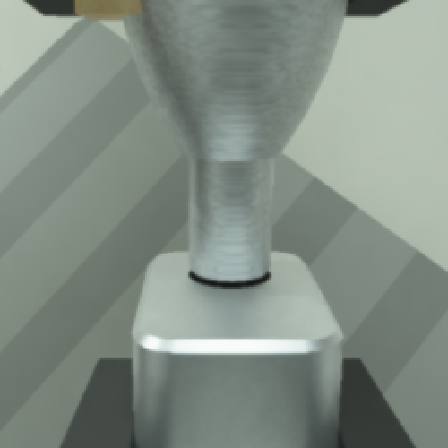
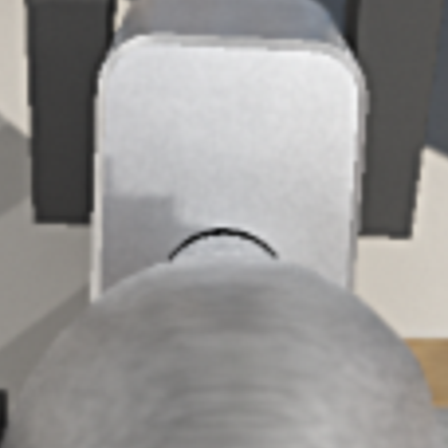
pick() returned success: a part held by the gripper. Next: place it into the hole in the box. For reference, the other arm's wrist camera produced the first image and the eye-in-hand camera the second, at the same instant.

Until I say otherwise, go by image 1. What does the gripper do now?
It's lined up and straight, so guide it straight in.
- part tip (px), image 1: (229, 267)
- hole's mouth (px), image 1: (229, 274)
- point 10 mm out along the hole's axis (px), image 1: (230, 214)
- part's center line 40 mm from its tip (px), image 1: (232, 10)
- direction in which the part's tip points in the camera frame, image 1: [0.00, 0.97, 0.23]
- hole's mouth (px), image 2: (223, 290)
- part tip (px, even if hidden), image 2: (223, 294)
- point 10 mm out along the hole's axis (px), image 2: (224, 324)
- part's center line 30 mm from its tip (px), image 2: (227, 411)
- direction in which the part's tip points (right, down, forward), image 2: [-0.02, -0.16, 0.99]
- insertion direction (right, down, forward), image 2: [-0.02, -0.17, 0.98]
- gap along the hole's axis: 1.1 mm
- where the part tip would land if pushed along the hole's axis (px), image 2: (223, 290)
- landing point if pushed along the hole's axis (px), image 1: (229, 274)
